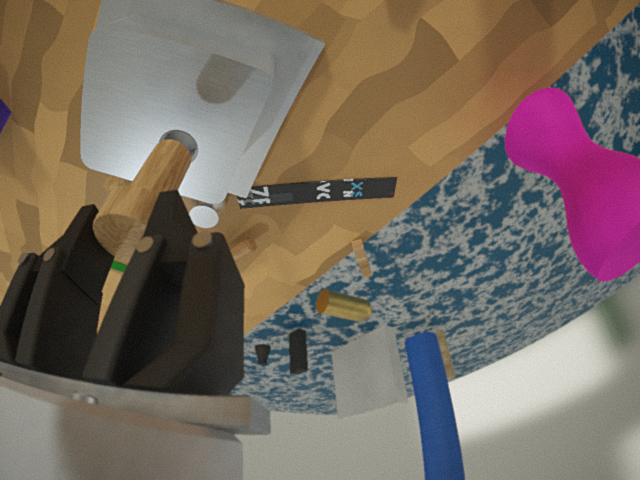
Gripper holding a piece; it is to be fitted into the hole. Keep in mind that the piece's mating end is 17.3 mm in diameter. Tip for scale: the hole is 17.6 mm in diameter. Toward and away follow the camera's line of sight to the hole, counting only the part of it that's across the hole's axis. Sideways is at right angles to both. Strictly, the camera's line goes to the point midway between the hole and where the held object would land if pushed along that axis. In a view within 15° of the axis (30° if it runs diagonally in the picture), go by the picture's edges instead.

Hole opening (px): (177, 148)
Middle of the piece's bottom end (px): (172, 156)
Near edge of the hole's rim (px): (185, 135)
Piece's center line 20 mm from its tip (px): (154, 188)
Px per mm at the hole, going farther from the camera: 1.7
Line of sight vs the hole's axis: 36°
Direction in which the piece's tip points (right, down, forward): [0.00, -0.78, 0.63]
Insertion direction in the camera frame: [-0.06, -0.76, 0.65]
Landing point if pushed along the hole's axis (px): (186, 130)

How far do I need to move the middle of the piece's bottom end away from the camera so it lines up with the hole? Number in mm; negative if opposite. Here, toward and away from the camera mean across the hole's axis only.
+11.2

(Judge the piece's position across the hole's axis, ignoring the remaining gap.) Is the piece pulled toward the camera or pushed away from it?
pulled

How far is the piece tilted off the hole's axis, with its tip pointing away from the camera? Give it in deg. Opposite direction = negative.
-4
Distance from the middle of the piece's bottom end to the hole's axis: 11.2 mm
